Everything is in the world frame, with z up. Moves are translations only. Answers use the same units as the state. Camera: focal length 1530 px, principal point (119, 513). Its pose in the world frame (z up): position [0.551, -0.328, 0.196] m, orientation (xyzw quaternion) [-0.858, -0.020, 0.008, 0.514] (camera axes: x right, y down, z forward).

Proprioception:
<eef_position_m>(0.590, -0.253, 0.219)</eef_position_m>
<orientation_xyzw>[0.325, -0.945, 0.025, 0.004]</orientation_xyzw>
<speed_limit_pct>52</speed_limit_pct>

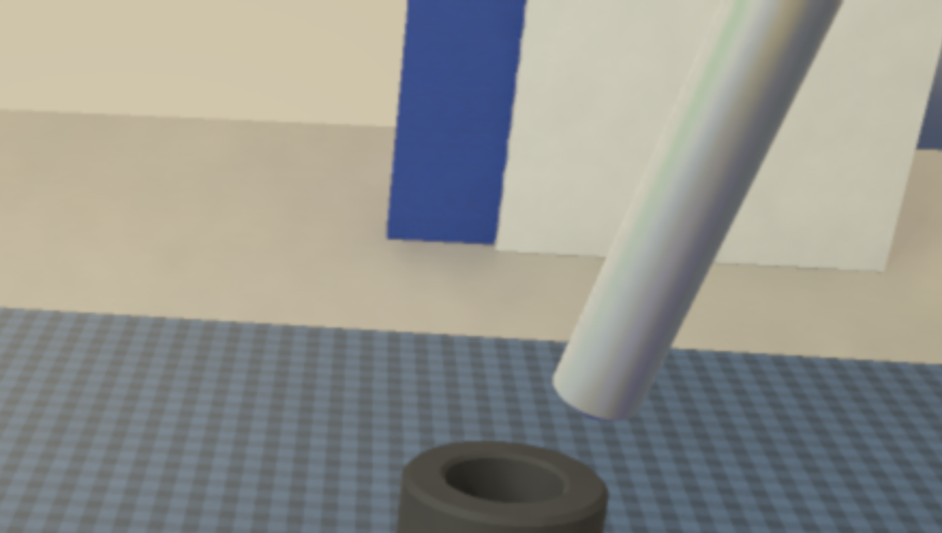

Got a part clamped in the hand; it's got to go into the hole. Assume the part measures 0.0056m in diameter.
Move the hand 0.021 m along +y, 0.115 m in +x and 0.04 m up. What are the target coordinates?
(0.705, -0.232, 0.259)
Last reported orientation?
[0.325, -0.945, 0.025, 0.004]
